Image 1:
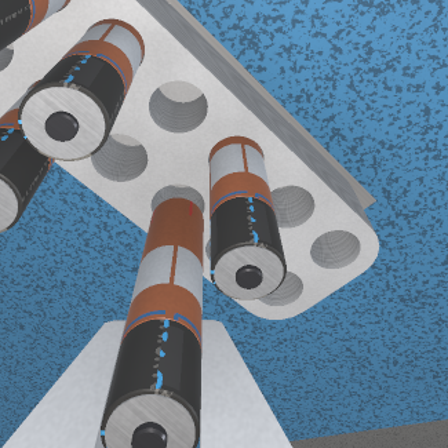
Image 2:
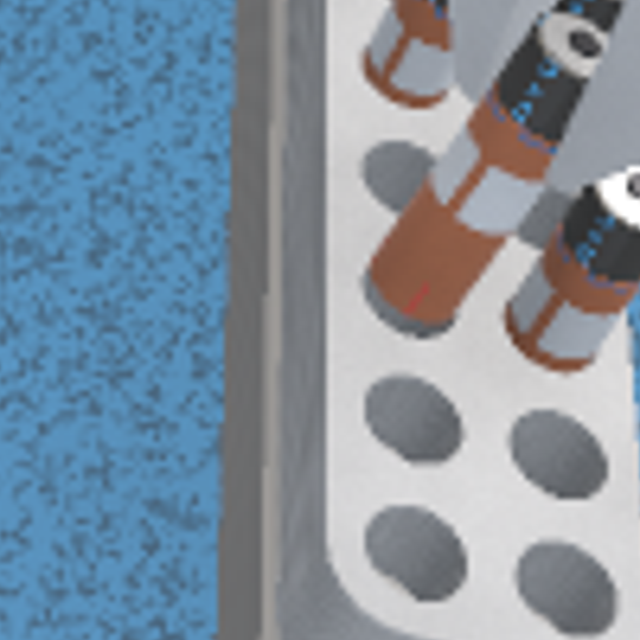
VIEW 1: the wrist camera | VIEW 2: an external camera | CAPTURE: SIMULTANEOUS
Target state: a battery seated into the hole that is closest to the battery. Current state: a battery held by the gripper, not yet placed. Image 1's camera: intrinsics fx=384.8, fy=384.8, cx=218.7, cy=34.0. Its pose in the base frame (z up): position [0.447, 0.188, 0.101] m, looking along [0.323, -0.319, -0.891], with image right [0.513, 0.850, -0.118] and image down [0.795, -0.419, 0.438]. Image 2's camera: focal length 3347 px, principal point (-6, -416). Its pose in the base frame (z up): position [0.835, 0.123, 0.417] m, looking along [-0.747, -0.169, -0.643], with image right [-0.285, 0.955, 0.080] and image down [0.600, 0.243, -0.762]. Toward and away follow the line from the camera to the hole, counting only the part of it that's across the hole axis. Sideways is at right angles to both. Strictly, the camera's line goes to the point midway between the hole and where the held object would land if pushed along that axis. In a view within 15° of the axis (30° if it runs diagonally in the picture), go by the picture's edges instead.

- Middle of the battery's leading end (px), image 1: (177, 221)
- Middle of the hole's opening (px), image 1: (178, 206)
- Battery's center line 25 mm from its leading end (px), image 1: (168, 295)
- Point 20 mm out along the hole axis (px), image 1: (171, 270)
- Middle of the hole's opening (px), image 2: (410, 295)
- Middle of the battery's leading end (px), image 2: (411, 286)
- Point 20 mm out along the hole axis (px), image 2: (459, 212)
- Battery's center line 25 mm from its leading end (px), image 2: (494, 169)
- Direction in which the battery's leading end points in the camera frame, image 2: [-0.41, 0.77, 0.50]
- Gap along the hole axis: 4 mm
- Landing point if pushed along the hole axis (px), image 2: (403, 301)
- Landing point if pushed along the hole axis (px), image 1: (178, 211)

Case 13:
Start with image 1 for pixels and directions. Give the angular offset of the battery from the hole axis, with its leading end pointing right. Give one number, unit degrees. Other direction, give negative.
1

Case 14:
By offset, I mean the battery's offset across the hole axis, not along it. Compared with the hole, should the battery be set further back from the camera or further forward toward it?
Further forward

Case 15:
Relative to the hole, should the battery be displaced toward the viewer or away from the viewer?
Toward the viewer

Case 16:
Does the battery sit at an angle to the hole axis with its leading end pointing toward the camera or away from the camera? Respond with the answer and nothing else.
Away

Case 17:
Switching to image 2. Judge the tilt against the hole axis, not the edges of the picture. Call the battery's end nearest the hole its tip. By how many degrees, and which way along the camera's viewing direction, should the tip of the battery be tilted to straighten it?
11° away from the camera

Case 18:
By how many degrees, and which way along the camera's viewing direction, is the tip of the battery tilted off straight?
11° toward the camera
